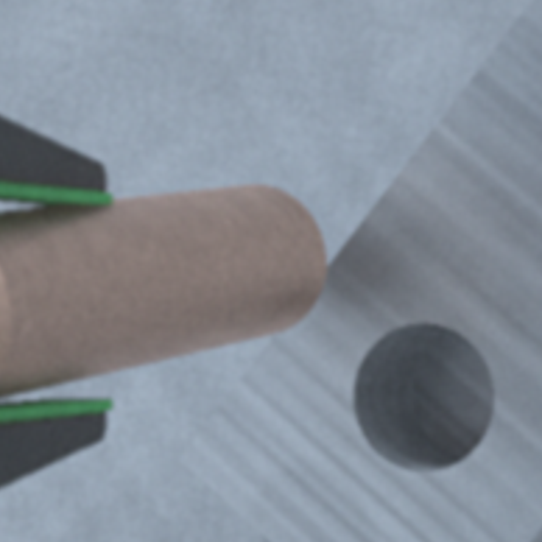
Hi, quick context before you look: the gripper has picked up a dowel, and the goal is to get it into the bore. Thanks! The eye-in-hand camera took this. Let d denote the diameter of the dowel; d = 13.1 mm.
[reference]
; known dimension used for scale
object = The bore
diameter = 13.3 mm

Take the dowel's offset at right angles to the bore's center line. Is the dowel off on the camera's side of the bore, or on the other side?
the other side
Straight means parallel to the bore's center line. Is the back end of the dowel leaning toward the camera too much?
No
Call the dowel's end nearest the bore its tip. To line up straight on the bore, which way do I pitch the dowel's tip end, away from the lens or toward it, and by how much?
Away from the lens, 4°
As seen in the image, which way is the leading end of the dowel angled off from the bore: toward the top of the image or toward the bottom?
top
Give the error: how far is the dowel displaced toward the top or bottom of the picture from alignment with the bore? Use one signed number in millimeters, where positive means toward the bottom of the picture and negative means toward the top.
-12.6 mm
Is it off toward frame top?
Yes
